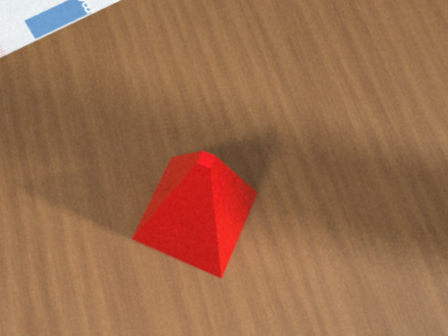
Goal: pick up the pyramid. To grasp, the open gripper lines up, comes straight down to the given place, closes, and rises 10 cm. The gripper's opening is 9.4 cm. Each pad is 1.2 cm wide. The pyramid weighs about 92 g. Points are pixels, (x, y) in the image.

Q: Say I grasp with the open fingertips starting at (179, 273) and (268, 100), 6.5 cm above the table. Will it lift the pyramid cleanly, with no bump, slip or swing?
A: Yes.
